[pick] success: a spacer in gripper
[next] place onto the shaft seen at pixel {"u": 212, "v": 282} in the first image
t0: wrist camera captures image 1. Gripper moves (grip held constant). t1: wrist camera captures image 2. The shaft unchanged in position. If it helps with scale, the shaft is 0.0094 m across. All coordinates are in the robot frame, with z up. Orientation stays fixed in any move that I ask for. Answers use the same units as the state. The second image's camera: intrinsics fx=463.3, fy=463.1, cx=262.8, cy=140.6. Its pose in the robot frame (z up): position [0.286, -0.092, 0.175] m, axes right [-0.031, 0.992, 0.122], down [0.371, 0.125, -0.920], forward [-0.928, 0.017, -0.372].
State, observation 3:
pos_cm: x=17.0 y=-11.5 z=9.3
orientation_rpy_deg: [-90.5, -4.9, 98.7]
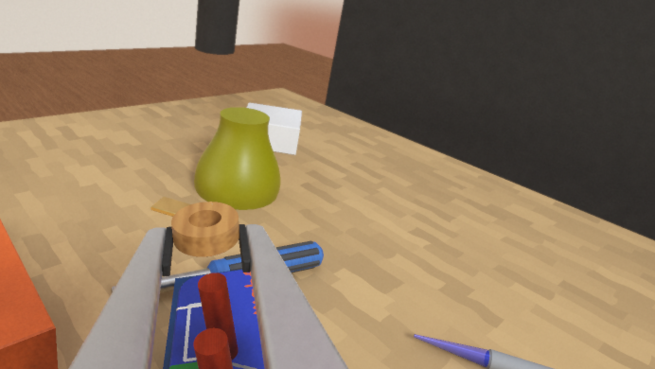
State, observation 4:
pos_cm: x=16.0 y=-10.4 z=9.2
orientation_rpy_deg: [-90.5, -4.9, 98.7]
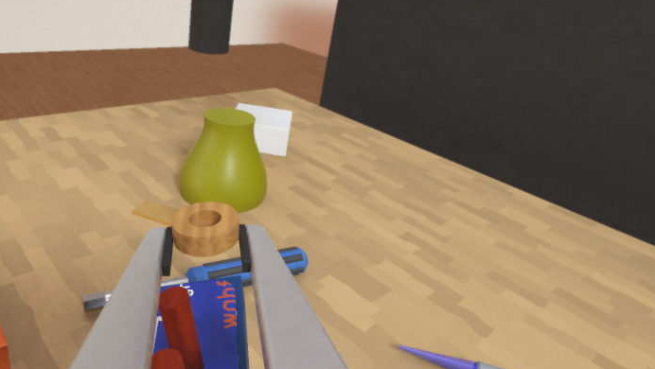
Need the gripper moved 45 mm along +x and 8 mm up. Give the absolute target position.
x=20.5 y=-10.4 z=10.0
